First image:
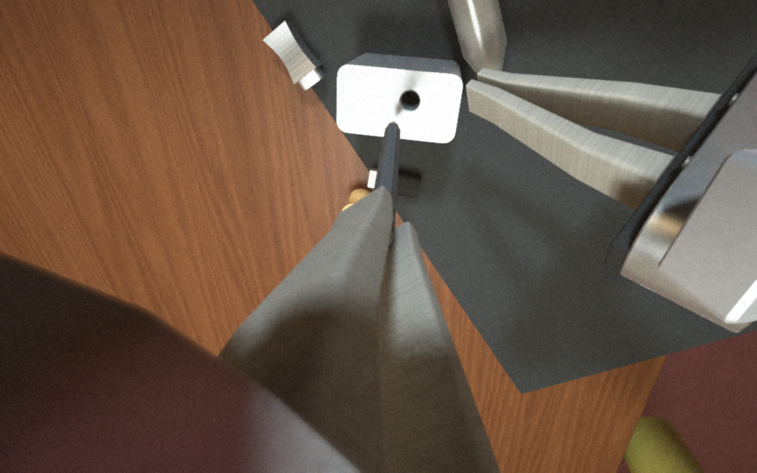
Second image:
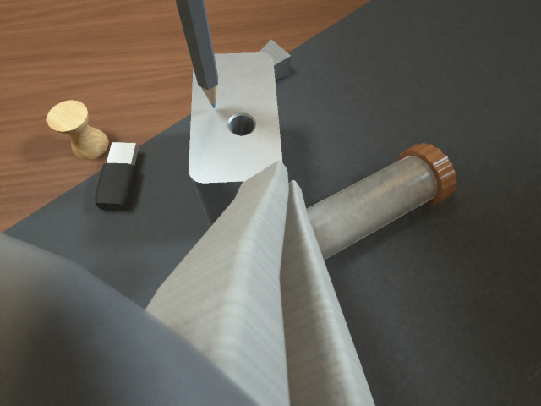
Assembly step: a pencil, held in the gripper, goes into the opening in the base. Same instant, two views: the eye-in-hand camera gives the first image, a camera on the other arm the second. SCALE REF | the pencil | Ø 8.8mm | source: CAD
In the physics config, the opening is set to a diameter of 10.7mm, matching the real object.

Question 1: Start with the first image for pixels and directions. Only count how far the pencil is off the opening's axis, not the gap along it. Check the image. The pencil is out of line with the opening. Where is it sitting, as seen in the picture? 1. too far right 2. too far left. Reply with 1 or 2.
2

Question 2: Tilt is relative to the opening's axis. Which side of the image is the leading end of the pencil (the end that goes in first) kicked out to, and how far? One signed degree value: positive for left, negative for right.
5.0°

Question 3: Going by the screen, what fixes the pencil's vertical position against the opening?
Bring it higher

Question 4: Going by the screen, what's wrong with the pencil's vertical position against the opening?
It's low
